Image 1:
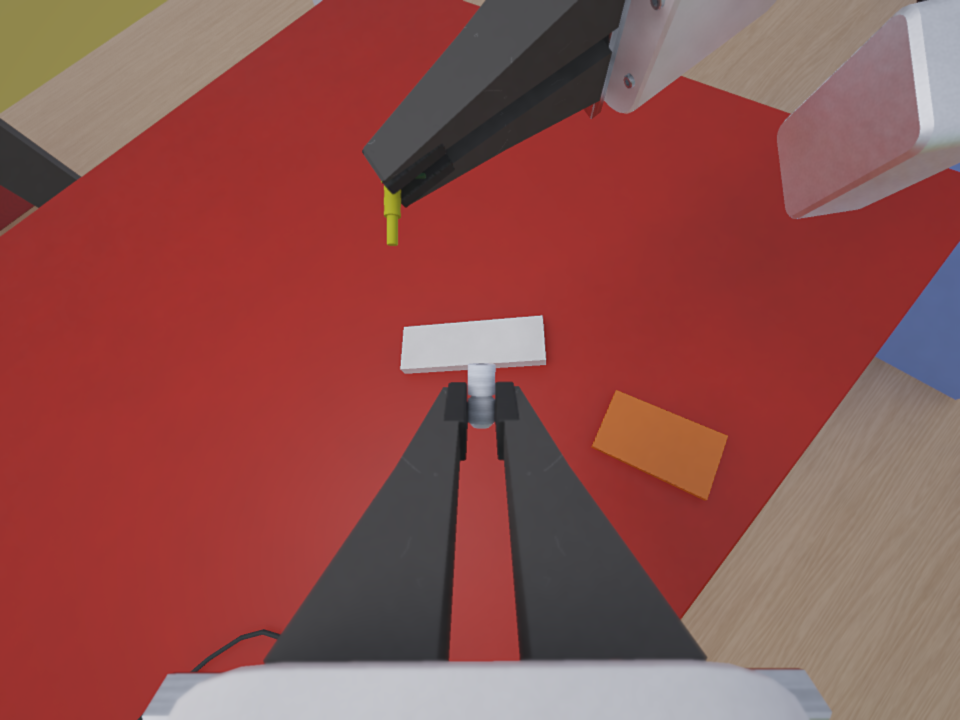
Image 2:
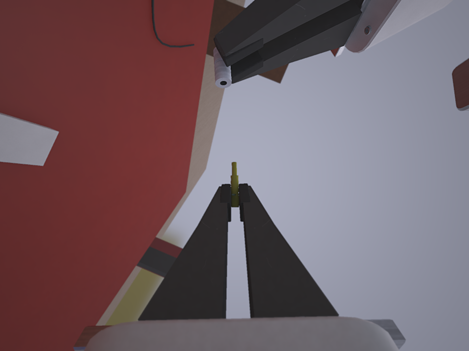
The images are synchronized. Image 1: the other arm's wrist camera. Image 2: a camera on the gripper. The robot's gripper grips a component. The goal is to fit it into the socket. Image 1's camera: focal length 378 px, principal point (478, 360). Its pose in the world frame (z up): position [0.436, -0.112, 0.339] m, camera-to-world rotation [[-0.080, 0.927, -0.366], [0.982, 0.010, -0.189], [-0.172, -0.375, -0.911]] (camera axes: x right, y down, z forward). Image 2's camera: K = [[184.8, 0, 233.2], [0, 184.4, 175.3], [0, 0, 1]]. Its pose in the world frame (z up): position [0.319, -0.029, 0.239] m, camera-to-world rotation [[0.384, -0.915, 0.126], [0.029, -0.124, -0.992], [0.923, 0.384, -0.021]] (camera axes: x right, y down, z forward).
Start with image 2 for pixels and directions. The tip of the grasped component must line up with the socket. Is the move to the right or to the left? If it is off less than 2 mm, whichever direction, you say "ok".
Left
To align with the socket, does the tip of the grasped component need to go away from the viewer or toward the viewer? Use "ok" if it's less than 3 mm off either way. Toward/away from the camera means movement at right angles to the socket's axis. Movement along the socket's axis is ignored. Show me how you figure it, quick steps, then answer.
Image 2: tip at (234, 162), socket at (223, 83)
Image 1: tip at (392, 244), socket at (481, 364)
Let g be the gap along the axis, d the offset away from image 2's camera, and s the offset to the right in image 2
s ≈ 3.6 mm
In image 2 it looks 55.4 mm out along the axis: 0.83 g + 0.56 d - 0.01 s = 55.4
In image 1 it looks -33.5 mm across the axis (right is positive): -0.99 d - 0.15 s = -33.5
Solving: g = 44.3 mm, d = 33.3 mm
Answer: Toward
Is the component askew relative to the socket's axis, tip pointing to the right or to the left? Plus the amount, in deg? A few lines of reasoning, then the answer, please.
Tip at (234, 162)
30 mm back along its center line: (235, 201)
If it were straight, that would be at (236, 201)
The difference has a component of 1.7 px to the left
At about 1.32 px/mm, that's 1.7 / 1.32 = 1.3 mm
Its back end leans asin(1.3 / 30) = 2° that way, so its tip points to the right
Answer: Right, 2°
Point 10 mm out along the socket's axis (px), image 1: (481, 337)
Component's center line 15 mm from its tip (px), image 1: (392, 204)
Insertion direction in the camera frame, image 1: [-0.01, 1.00, 0.08]
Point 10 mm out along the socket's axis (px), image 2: (224, 97)
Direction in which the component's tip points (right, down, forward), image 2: [-0.03, -0.99, 0.13]
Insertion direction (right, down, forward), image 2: [-0.07, -0.99, 0.13]
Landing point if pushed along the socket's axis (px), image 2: (230, 108)
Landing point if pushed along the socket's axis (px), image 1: (394, 363)
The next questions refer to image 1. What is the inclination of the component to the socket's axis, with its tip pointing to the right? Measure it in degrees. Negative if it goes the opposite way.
-1
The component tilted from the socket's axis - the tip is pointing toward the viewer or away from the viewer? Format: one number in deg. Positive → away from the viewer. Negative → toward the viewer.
-2
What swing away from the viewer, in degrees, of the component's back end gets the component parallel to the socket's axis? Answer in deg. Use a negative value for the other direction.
-2
